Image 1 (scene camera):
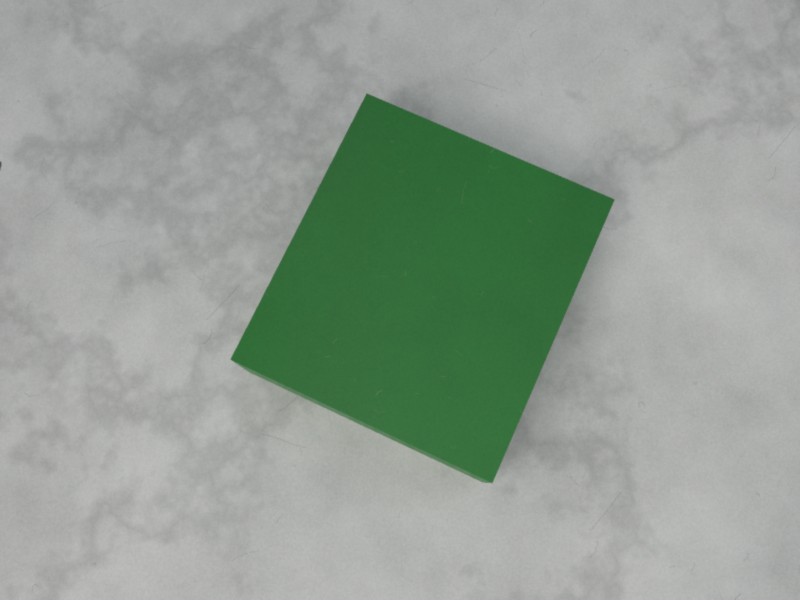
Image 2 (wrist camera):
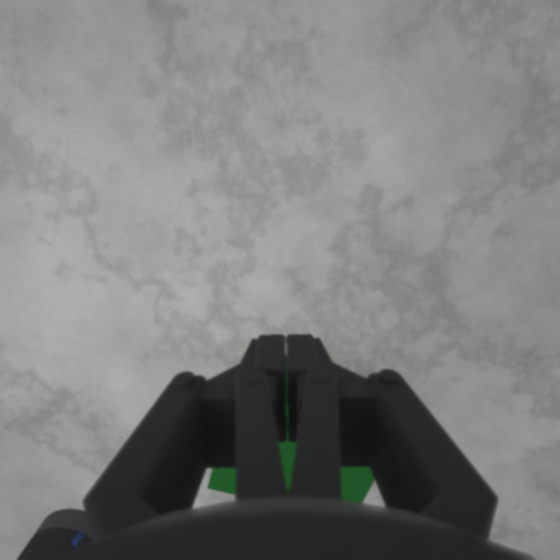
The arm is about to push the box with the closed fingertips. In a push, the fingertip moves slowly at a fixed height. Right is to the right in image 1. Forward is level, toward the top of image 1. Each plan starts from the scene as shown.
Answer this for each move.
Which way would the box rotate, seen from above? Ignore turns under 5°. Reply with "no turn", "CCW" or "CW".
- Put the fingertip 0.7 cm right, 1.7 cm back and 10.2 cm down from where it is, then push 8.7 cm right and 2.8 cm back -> CCW
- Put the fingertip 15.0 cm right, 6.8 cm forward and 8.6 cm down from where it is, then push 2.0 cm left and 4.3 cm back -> no turn
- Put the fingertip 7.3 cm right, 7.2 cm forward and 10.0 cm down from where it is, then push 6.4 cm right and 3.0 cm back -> CW
